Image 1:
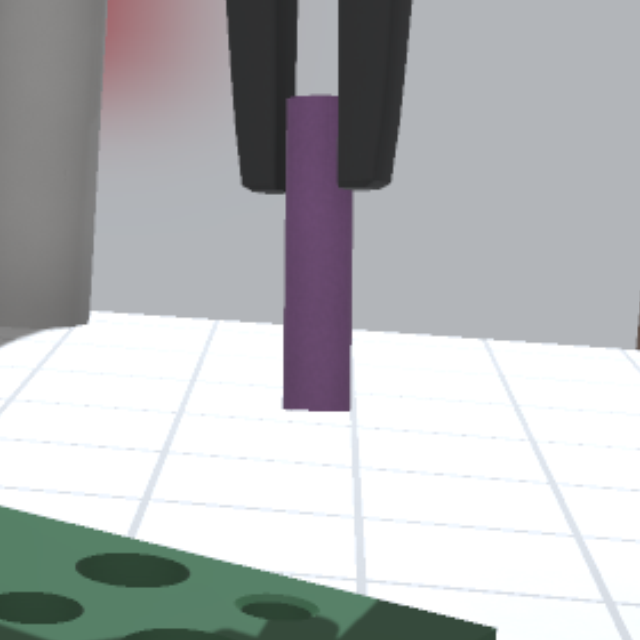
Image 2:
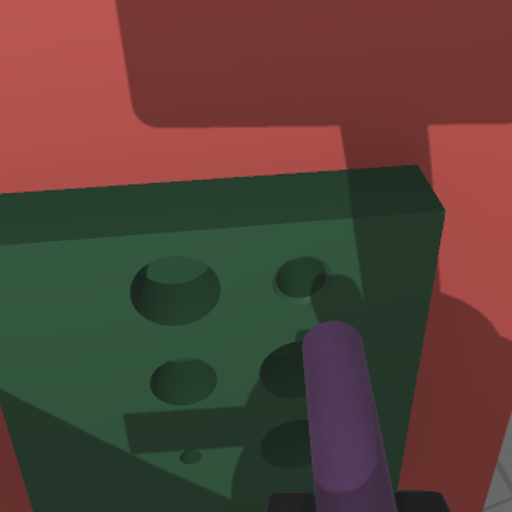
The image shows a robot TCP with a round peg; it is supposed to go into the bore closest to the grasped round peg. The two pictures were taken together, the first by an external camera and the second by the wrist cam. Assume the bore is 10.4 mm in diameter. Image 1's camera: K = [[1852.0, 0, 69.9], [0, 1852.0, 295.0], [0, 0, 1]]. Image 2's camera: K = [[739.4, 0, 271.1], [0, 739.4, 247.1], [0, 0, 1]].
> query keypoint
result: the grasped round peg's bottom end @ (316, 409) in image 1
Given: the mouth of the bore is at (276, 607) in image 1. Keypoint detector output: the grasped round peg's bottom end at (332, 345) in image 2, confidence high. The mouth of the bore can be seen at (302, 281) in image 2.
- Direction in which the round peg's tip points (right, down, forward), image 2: [-0.01, -0.49, 0.87]
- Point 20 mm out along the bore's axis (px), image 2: (322, 350)
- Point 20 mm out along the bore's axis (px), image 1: (286, 472)
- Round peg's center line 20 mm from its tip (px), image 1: (318, 273)
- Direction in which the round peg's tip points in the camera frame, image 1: [-0.02, 1.00, -0.03]

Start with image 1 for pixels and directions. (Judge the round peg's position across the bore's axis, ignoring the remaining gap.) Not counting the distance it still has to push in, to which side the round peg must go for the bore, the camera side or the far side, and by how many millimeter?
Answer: To the camera side, 7.8 mm.

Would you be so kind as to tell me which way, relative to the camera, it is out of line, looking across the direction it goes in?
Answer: Away from the camera

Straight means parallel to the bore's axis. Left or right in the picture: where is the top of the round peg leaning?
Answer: Left

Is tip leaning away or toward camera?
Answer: toward
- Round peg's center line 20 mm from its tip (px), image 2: (344, 432)
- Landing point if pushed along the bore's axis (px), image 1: (303, 593)
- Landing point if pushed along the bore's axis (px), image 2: (301, 246)
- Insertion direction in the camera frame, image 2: [-0.15, -0.58, 0.80]

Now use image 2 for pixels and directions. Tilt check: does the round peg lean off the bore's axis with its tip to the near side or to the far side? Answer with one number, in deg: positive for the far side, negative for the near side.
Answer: 9

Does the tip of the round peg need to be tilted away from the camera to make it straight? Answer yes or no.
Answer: no
